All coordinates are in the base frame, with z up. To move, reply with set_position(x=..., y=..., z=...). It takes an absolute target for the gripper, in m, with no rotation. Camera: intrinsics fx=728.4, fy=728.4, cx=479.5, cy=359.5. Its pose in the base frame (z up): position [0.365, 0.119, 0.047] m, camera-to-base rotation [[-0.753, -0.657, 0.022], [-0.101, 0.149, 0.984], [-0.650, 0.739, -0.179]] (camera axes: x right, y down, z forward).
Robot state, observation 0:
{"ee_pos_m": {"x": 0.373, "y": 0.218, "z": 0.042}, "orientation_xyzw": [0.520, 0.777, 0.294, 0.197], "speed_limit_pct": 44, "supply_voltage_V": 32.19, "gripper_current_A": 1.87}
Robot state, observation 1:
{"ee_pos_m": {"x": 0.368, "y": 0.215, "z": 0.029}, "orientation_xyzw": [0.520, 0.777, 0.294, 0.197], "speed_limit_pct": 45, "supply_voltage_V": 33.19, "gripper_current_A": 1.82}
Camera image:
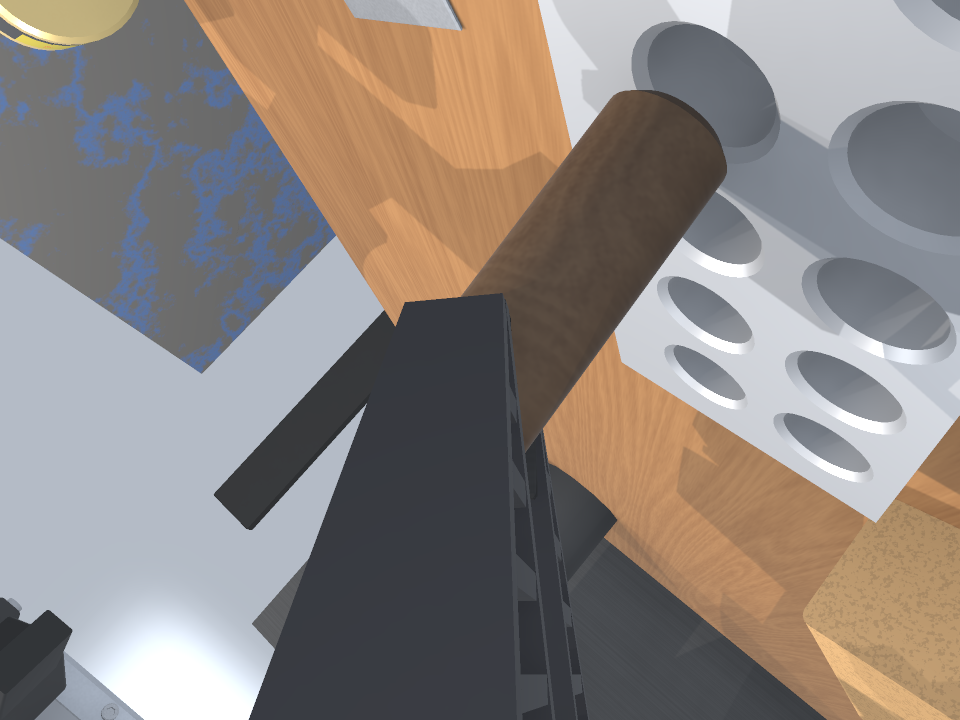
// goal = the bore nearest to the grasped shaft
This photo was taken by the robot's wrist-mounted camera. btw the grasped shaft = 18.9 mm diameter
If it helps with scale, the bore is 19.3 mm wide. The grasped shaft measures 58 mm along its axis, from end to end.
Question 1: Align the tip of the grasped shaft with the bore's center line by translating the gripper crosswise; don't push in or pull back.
set_position(x=0.368, y=0.209, z=0.029)

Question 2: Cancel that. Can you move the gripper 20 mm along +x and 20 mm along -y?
set_position(x=0.388, y=0.195, z=0.029)

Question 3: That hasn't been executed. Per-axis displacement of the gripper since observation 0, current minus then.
{"x": -0.005, "y": -0.003, "z": -0.013}
